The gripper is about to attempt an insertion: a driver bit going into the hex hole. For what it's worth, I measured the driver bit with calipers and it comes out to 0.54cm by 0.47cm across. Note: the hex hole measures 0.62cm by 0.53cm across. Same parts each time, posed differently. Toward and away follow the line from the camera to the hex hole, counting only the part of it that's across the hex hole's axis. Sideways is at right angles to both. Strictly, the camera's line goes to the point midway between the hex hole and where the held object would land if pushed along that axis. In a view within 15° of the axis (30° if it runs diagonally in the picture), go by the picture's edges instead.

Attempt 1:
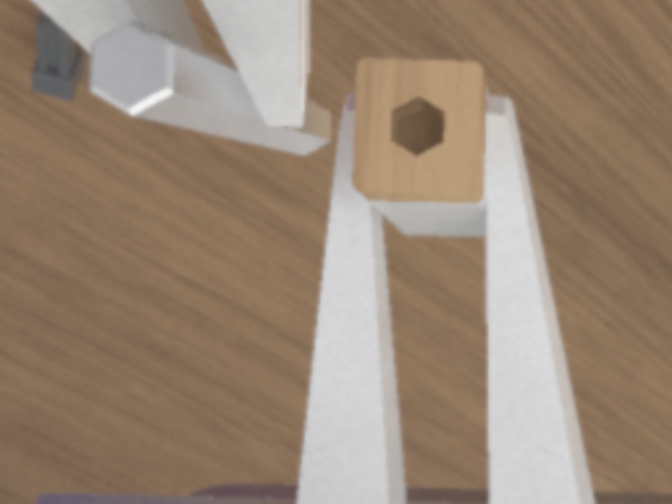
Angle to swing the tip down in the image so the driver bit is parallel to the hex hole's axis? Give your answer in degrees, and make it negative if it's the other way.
7
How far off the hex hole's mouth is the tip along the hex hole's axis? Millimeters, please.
Unclear when looking along the axis: probably 6 to 21 mm. A side view would help.

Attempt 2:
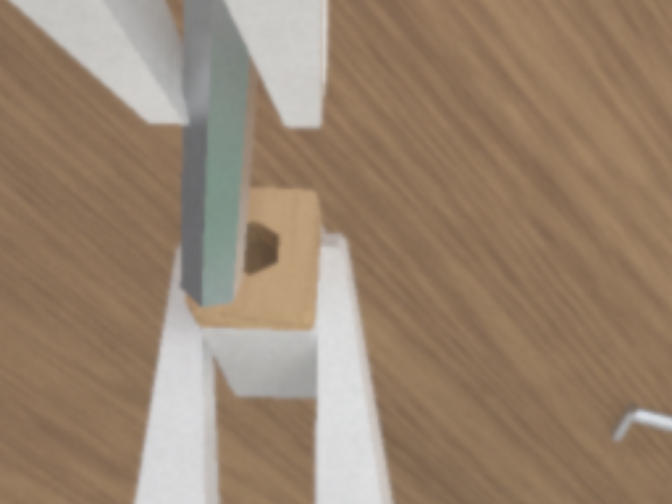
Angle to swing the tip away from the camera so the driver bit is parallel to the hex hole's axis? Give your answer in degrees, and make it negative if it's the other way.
12
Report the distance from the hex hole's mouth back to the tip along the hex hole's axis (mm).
19.1

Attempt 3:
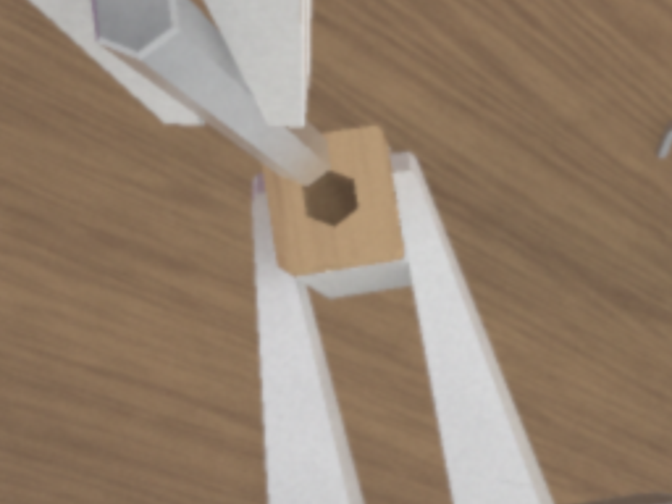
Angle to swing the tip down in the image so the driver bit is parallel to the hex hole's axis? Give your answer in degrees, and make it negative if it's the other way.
0
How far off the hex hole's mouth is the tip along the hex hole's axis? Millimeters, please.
Unclear when looking along the axis: probably 10 to 25 mm. A side view would help.

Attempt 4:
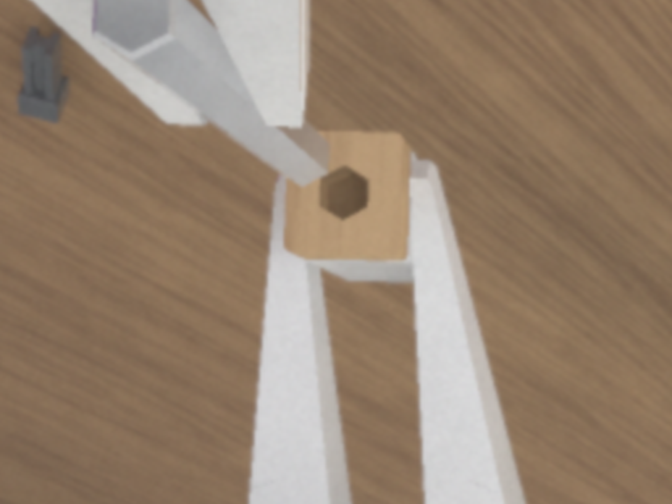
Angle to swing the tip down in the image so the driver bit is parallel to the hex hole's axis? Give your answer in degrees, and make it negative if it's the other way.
0
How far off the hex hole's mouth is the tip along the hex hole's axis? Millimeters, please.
Unclear when looking along the axis: probably 18 to 34 mm. A side view would help.

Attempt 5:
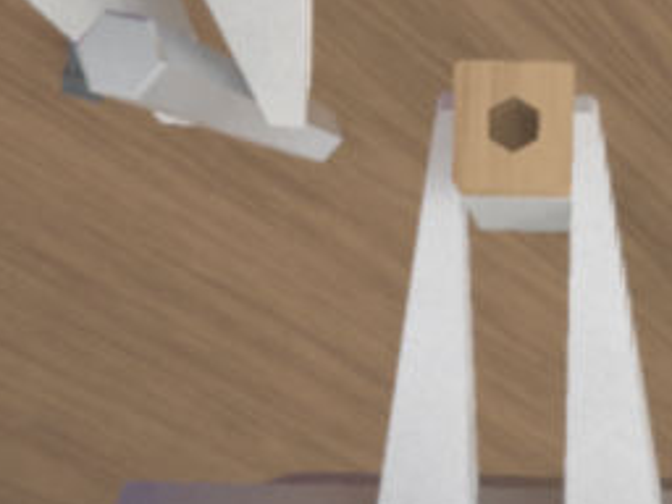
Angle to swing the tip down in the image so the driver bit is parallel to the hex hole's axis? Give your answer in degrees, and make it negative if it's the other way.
5
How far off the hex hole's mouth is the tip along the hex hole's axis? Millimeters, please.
Unclear when looking along the axis: probably 12 to 27 mm. A side view would help.

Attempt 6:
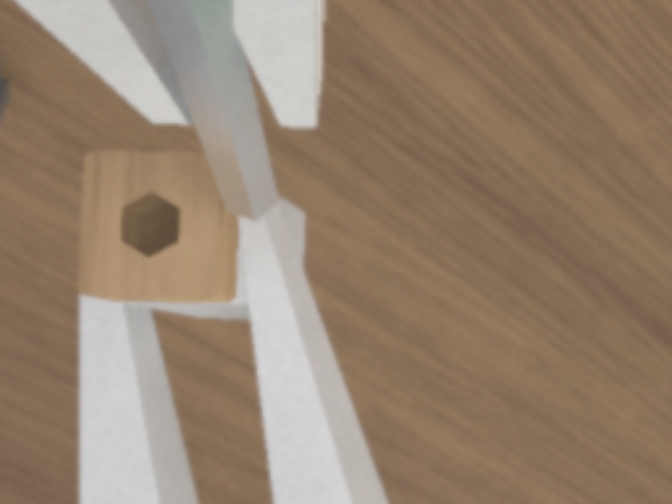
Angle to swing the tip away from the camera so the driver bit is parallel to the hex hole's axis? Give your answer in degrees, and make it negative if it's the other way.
-4
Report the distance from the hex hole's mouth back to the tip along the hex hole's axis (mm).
0.6
